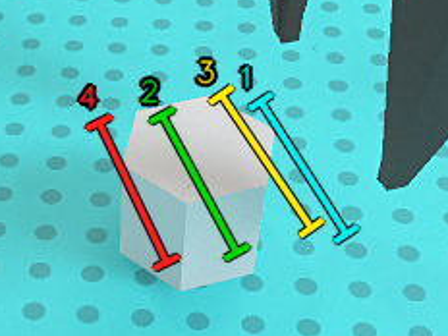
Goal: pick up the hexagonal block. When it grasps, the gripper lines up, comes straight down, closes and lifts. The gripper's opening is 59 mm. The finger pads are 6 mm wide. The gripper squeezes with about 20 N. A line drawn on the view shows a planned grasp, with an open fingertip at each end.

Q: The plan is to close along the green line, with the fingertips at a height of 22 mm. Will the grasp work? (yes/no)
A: yes
